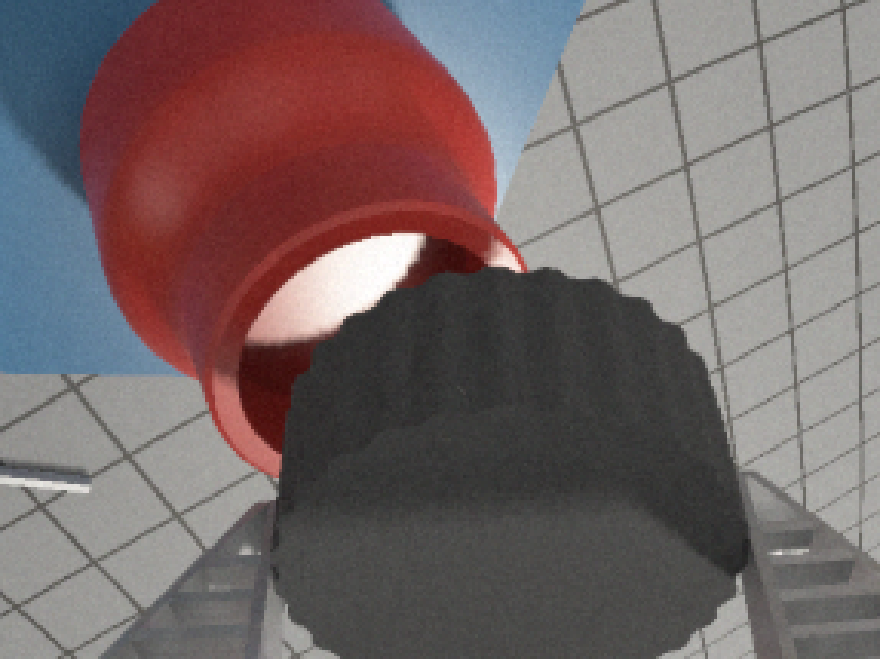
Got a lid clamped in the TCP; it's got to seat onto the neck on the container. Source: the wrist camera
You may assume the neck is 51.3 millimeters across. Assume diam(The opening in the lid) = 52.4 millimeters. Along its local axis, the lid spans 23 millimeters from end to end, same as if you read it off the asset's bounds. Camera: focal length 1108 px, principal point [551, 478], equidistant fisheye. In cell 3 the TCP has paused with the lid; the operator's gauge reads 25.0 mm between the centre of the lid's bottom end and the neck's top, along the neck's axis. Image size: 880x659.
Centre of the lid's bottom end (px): [503, 437]
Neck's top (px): [378, 359]
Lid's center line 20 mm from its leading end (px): [510, 559]
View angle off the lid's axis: 46°
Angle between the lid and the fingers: 0°
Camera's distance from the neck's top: 16.1 cm
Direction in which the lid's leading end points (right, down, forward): [-0.07, -0.74, 0.67]
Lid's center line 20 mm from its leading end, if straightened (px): [570, 545]
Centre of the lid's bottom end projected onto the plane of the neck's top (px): [434, 328]
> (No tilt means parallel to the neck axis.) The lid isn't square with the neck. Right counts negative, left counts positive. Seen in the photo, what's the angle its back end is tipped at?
20°
